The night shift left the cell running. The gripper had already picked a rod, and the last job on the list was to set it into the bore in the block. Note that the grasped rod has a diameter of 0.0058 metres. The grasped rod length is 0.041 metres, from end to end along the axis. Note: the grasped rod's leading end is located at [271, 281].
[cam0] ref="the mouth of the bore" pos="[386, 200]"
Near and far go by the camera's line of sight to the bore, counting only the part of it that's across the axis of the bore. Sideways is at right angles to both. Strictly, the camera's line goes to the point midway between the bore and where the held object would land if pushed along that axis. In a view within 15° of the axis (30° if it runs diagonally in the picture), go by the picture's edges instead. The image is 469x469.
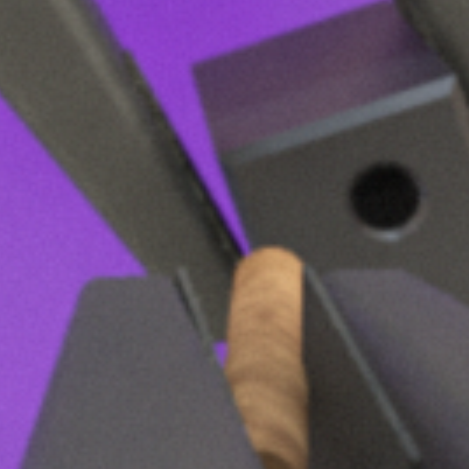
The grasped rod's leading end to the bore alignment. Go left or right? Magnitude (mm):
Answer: Right, 12 mm
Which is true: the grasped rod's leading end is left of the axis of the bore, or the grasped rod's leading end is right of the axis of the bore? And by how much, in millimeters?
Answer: Left, 12 mm
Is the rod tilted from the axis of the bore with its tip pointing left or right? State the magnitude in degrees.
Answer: Right, 6°
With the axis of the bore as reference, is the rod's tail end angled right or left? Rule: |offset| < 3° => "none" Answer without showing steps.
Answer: Left
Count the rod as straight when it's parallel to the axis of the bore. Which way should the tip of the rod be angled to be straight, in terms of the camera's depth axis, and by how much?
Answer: Toward the camera, 4°
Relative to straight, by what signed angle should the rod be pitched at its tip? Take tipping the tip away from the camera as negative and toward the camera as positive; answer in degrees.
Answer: +4°
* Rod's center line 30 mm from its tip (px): [262, 419]
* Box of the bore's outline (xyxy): [352, 167, 421, 233]
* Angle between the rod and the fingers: 11°
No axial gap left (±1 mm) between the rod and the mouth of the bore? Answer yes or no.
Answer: No
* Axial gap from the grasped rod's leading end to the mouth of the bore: 23 mm
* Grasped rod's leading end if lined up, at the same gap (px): [434, 283]
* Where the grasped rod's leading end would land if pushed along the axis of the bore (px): [245, 199]
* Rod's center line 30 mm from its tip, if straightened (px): [320, 434]
